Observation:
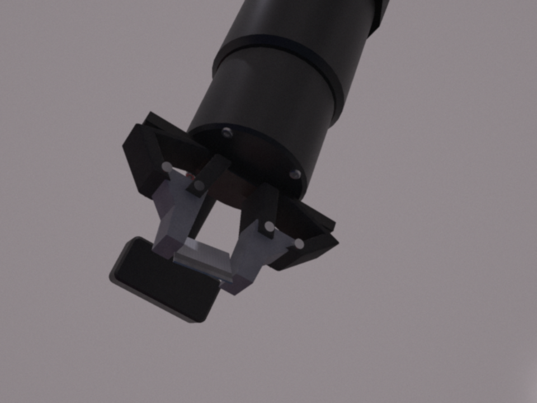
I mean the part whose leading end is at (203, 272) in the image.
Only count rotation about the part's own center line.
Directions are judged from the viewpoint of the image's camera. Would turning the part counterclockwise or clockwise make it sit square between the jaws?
clockwise

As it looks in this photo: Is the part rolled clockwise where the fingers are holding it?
no

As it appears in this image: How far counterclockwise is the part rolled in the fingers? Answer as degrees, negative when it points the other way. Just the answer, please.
+9

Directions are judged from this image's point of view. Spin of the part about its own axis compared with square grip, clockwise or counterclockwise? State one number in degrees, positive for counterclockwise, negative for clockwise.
+9
